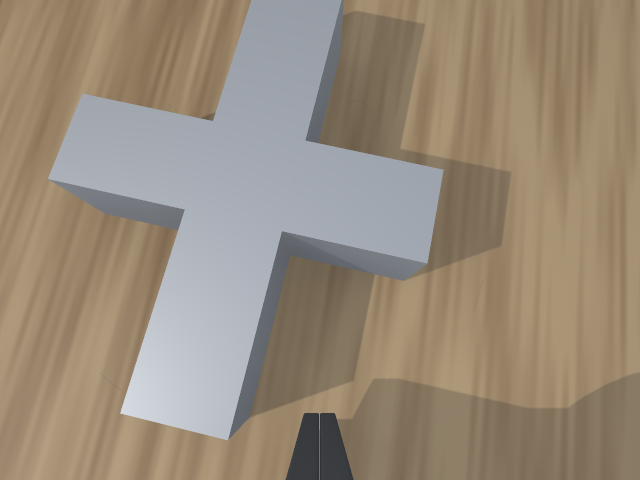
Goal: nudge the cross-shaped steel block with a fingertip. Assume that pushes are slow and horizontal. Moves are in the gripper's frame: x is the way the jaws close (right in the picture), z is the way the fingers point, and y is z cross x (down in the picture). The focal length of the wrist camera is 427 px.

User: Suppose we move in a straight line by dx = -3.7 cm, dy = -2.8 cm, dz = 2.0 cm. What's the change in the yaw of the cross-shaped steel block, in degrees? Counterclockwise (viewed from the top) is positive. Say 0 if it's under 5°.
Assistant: -22
